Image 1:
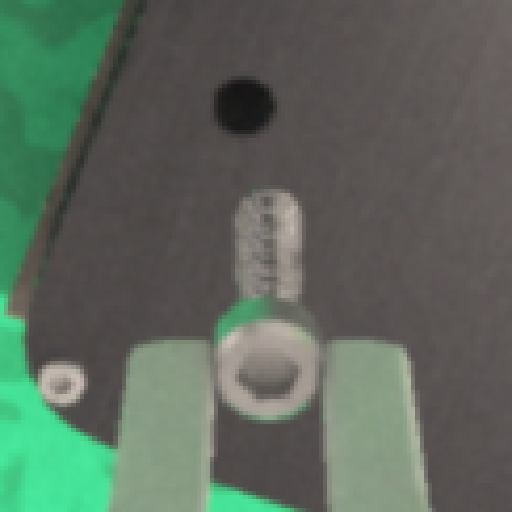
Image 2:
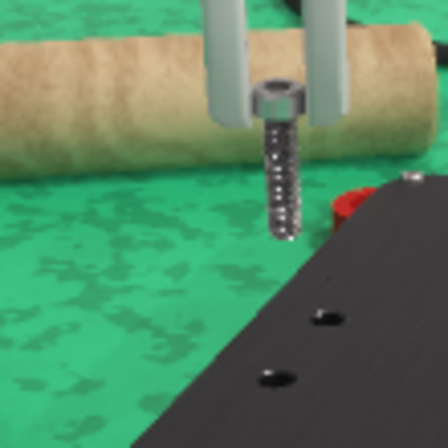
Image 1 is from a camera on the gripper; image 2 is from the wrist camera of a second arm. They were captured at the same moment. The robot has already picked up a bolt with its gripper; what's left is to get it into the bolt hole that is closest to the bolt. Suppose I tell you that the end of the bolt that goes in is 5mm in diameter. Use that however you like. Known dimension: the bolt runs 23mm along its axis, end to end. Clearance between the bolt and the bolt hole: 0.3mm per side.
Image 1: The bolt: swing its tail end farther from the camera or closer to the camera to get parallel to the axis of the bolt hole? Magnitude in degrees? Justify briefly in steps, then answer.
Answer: Leading end at [268, 214]
20 mm back along its center line: [268, 352]
If it were straight, that would be at [269, 336]
The difference has a component of 15.7 px farther from the camera
At about 13.08 px/mm, that's 15.7 / 13.08 = 1.2 mm
Its tail end leans asin(1.2 / 20) = 3° that way, so its leading end points closer to the camera
Answer: Closer, 3°
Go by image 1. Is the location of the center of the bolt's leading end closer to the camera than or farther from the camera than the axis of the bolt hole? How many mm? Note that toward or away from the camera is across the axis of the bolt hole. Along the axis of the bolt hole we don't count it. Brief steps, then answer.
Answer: Image 1: leading end at [268, 214], bolt hole at [242, 108]
Image 2: leading end at [285, 233], bolt hole at [276, 378]
Let g be the gap along the axis, d the offset away from image 1's camera, and s the offset to the right in image 1
s ≈ 2.4 mm
In image 1 it looks 8.4 mm out along the axis: 0.36 g + 0.93 d - 0.02 s = 8.4
In image 2 it looks 21.0 mm out along the axis: 0.9 g - 0.44 d - 0.02 s = 21.0
Solving: g = 23.4 mm, d = 0.0 mm
Answer: 0.0 mm
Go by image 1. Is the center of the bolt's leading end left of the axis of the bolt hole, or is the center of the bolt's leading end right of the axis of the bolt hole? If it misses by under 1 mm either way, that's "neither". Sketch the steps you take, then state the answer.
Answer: Leading end at [268, 214], bolt hole at [242, 108]
Gap along the axis ≈ 23.4 mm
Pushed straight in, it lands at [267, 109]
Its miss has a component of 25.1 px right
Scale that way ≈ 10.69 px/mm
Offset = 25.1 / 10.69 = 2.3 mm
Answer: Right
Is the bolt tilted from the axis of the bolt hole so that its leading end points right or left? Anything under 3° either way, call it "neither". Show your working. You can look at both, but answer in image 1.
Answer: Leading end at [268, 214]
20 mm back along its center line: [268, 352]
If it were straight, that would be at [269, 336]
The difference has a component of 0.4 px left
At about 14.38 px/mm, that's 0.4 / 14.38 = 0.0 mm
Its tail end leans asin(0.0 / 20) = 0° that way
Answer: neither
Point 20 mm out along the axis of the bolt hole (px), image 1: [239, 196]
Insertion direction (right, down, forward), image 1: [0.00, -0.23, 0.97]
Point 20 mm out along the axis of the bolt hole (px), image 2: [270, 255]
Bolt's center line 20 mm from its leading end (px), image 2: [278, 104]
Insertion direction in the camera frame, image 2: [0.00, 0.93, 0.37]
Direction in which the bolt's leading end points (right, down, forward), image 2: [0.00, 0.90, 0.43]
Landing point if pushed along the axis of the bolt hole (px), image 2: [292, 378]
